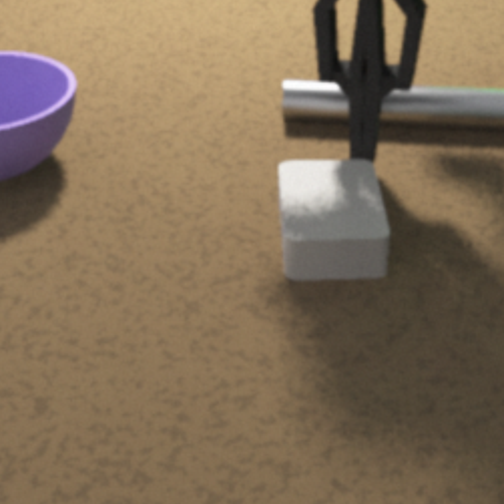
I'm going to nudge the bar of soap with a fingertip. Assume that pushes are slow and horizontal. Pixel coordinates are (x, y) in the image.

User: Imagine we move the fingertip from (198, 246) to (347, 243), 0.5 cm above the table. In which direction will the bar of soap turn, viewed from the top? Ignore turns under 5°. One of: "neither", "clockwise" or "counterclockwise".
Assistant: counterclockwise
